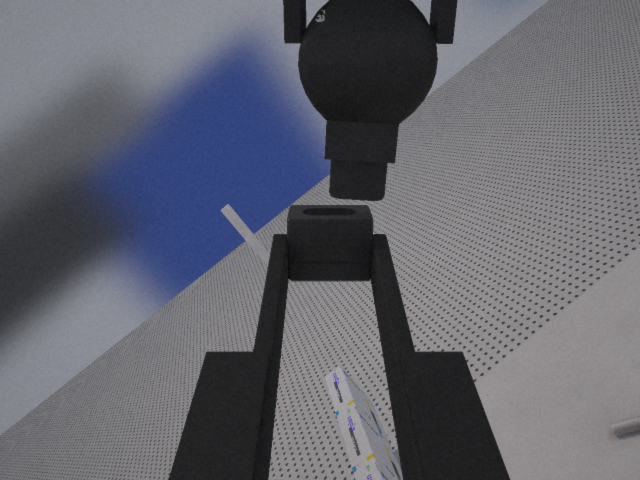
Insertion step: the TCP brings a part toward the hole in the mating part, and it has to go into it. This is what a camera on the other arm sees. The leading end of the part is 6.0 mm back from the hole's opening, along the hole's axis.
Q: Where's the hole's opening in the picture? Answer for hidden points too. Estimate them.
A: (329, 211)
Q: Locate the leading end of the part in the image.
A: (356, 196)
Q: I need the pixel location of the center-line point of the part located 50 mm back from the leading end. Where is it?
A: (367, 46)
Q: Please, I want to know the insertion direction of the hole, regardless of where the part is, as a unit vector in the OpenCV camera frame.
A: [0.00, 0.95, 0.33]
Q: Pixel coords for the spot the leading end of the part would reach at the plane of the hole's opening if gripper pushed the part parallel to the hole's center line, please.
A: (356, 212)
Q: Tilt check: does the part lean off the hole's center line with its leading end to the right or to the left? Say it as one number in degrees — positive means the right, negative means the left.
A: -3
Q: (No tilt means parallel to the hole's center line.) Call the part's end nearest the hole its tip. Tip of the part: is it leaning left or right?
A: Left.
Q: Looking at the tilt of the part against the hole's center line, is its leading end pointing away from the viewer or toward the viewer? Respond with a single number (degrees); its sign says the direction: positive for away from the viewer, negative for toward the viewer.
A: 1
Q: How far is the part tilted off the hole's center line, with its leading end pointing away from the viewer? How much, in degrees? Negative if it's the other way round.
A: 1
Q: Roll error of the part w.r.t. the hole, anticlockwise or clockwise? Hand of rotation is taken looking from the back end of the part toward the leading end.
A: clockwise
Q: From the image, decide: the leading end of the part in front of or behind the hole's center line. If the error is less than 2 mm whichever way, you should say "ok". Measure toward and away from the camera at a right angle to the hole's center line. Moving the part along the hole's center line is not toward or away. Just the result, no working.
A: ok
